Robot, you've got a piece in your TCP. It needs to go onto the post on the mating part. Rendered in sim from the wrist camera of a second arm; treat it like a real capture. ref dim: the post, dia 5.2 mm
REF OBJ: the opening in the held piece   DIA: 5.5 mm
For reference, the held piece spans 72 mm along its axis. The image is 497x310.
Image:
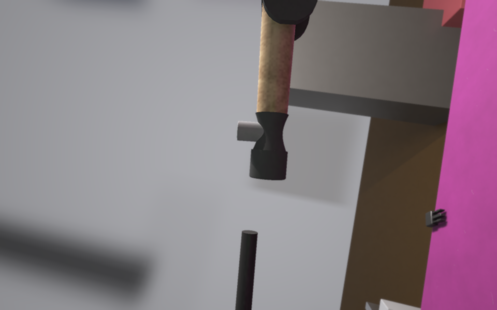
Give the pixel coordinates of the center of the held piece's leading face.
[267, 177]
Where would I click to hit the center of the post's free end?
[249, 232]
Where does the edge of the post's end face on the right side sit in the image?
[257, 232]
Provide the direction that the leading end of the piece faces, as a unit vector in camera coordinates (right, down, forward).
[-0.07, 1.00, 0.03]
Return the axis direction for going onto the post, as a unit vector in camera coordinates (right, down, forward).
[-0.08, 0.99, -0.06]
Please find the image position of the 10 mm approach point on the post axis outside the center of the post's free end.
[252, 200]
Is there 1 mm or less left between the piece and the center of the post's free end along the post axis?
no
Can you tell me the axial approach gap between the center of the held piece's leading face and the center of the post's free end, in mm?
17.9 mm
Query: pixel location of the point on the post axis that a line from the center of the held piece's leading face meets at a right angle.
[254, 176]
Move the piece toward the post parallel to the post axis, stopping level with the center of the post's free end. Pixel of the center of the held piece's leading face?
[262, 233]
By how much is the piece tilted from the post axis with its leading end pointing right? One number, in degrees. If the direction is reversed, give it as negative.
1
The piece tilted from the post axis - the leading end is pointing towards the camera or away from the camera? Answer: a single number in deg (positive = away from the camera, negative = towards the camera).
5
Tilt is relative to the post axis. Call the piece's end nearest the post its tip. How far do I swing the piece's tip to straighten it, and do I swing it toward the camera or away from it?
5°, toward the camera
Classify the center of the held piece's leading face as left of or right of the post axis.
right
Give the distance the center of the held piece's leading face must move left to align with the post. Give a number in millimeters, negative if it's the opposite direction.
4.3
